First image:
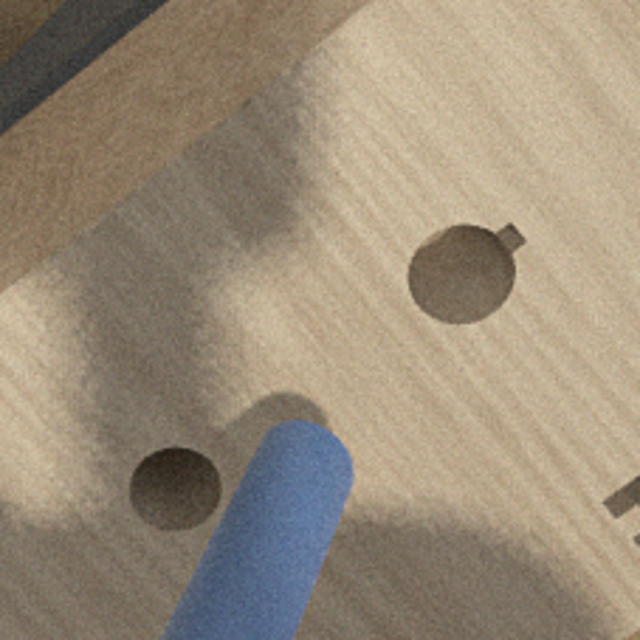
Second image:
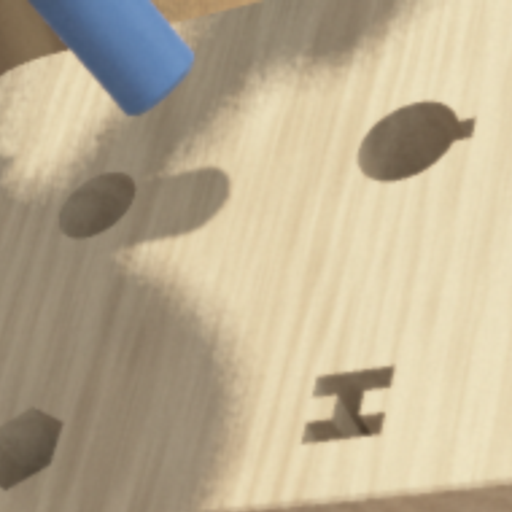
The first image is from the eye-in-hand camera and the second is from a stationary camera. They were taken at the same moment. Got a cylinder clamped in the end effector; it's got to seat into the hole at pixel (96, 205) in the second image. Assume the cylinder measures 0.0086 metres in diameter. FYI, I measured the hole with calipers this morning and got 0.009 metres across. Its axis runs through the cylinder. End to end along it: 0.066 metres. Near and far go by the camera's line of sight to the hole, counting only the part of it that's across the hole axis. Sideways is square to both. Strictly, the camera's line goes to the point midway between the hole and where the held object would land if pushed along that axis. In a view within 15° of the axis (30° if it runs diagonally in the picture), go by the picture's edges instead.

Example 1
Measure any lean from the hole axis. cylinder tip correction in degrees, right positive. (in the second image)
-7
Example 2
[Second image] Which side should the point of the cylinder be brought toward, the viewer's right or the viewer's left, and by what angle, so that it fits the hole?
The viewer's left, 7°
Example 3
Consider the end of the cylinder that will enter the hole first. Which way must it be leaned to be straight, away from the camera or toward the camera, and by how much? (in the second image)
Away from the camera, 23°
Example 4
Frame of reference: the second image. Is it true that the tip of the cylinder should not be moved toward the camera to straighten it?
Yes
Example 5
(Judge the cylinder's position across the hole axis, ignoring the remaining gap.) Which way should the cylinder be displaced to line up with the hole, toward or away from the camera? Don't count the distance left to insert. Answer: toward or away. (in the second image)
away
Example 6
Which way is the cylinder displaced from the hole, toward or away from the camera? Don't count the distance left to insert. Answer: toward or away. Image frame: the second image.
toward
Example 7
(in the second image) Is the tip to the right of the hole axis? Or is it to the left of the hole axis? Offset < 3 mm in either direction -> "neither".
right
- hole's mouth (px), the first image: (175, 489)
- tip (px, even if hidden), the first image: (306, 461)
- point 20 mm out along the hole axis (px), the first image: (202, 615)
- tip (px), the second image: (163, 88)
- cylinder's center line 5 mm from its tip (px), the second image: (129, 48)
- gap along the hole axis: 12 mm
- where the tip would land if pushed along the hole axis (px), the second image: (216, 174)
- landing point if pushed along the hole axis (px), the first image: (282, 398)
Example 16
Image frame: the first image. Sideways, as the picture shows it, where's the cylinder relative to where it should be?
Too far right
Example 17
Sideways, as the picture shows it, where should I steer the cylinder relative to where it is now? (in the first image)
Further left
